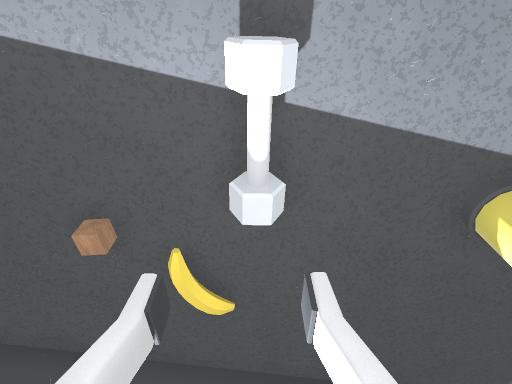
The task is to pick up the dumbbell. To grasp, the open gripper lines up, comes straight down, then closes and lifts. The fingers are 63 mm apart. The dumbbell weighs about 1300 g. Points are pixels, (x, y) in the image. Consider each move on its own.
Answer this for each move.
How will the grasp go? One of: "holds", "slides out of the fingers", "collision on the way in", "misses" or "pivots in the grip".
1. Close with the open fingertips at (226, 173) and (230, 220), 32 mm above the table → slides out of the fingers
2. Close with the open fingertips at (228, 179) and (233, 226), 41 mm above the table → slides out of the fingers
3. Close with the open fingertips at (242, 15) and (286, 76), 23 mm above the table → collision on the way in
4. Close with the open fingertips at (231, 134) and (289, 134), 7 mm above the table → holds
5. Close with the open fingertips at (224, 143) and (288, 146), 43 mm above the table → misses
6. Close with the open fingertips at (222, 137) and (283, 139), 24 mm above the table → holds
